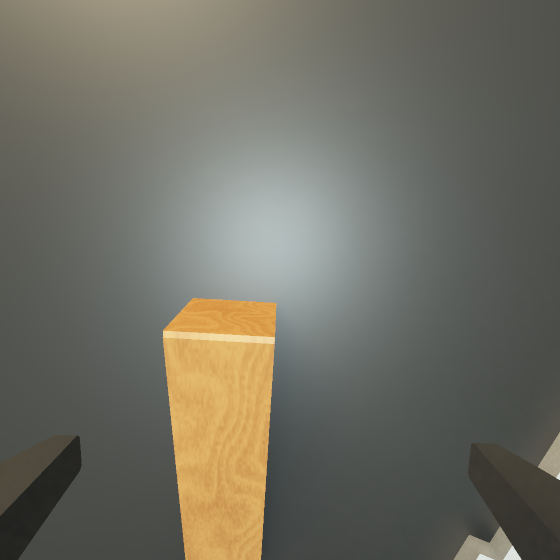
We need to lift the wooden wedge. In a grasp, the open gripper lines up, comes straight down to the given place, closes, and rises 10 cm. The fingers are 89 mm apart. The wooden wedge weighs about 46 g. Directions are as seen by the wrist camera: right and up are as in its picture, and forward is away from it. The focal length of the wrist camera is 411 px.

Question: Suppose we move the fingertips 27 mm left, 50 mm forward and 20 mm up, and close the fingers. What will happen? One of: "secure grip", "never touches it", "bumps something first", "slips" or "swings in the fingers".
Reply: secure grip
